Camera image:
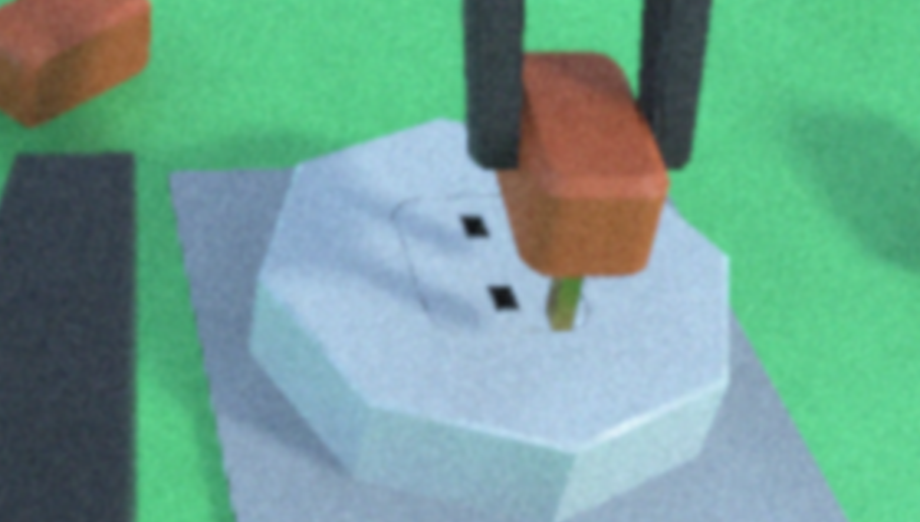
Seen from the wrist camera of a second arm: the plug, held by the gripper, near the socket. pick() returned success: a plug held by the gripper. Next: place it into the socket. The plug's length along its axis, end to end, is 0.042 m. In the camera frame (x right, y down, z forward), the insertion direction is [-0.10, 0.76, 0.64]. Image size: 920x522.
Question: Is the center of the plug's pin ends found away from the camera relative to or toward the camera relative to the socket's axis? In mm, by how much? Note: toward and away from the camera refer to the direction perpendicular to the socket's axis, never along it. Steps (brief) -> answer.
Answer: Bottom at (546, 283), socket at (488, 261)
Gap along the axis ≈ 8.2 mm
Pushed straight in, it lands at (537, 313)
Its miss has a component of 37.9 px toward the camera
Scale that way ≈ 3.21 px/mm
Offset = 37.9 / 3.21 = 11.8 mm
=> toward, 11.8 mm
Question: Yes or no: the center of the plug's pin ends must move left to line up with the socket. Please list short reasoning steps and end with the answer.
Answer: Bottom at (546, 283), socket at (488, 261)
Gap along the axis ≈ 8.2 mm
Pushed straight in, it lands at (537, 313)
Its miss has a component of 60.9 px right
Scale that way ≈ 4.99 px/mm
Offset = 60.9 / 4.99 = 12.2 mm
=> yes
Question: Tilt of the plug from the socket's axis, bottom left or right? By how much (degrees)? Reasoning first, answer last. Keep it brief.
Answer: Bottom at (546, 283)
30 mm back along its center line: (572, 162)
If it were straight, that would be at (580, 164)
The difference has a component of 7.5 px left
At about 5.5 px/mm, that's 7.5 / 5.5 = 1.4 mm
Its rear end leans asin(1.4 / 30) = 3° that way, so its bottom points right
=> right, 3°
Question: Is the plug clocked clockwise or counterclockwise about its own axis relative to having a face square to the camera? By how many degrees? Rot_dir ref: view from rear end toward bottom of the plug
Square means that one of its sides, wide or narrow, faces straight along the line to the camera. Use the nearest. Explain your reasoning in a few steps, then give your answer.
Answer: Across its bottom, its midline runs from (536, 283) to (556, 283)
Square to the camera, that would run from (536, 281) to (556, 285)
So it's rolled about 19° counterclockwise
=> counterclockwise, 19°
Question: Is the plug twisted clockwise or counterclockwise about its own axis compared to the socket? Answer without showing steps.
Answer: clockwise
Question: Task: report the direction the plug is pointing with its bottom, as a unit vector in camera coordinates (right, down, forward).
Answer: [-0.05, 0.77, 0.64]
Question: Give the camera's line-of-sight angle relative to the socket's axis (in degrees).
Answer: 50°
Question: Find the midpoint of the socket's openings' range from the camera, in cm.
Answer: 34.0 cm
